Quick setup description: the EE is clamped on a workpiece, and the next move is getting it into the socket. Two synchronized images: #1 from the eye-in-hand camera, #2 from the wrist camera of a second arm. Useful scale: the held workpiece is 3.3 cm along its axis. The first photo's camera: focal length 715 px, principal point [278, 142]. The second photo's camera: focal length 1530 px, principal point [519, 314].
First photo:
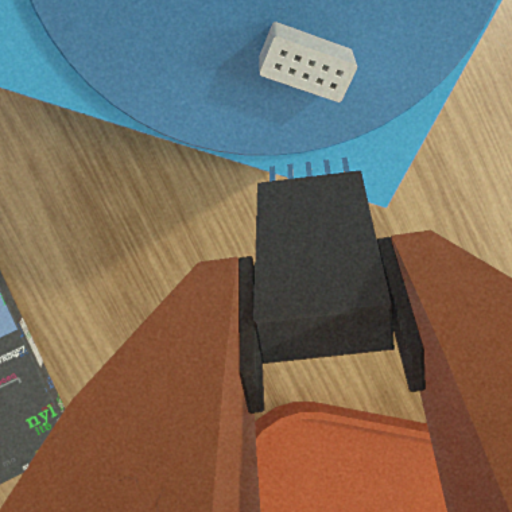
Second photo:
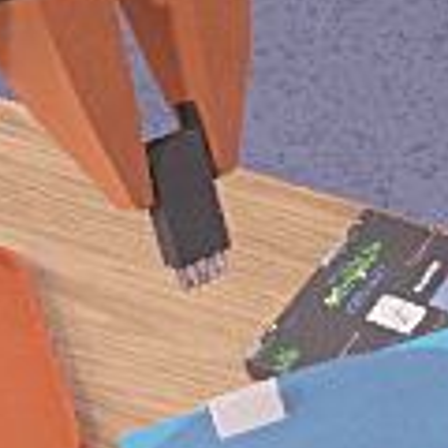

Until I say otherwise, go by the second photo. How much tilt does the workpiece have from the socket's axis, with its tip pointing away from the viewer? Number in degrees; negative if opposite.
0.8
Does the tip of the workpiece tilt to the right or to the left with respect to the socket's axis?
left
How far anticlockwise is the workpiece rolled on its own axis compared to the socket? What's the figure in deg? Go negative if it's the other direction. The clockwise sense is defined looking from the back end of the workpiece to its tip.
29.1
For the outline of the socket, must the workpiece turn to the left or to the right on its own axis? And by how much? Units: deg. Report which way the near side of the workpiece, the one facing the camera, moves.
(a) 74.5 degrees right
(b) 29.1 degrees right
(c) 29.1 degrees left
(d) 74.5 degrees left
c
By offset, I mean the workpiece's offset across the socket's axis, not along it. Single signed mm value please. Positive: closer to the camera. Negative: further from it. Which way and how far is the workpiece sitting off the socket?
-4.8
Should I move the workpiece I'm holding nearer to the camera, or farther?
I should move it nearer.
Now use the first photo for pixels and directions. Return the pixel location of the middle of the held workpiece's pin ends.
[309, 171]
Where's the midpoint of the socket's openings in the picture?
[308, 70]
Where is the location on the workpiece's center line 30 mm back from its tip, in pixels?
[323, 318]
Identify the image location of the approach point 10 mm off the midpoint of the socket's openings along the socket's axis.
[313, 96]
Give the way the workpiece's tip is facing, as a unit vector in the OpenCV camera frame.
[-0.01, -0.47, 0.88]
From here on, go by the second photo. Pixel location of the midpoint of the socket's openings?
[242, 394]
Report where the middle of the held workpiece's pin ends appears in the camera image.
[206, 283]
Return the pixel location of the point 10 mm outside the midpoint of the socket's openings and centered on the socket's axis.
[229, 352]
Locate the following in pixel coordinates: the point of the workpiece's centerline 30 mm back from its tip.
[168, 150]
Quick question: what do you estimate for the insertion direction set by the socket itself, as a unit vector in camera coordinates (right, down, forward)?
[0.23, 0.92, 0.33]
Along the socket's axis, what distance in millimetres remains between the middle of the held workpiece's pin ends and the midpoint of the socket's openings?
25.1 mm
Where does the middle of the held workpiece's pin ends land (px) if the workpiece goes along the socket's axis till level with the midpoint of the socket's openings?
[239, 388]
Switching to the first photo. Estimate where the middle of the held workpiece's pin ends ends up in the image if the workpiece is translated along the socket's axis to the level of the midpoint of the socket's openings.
[298, 94]
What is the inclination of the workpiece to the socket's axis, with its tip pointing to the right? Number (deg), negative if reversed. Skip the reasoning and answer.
1.3
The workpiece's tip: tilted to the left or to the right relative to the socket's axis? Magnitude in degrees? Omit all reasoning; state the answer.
right, 1.3 degrees
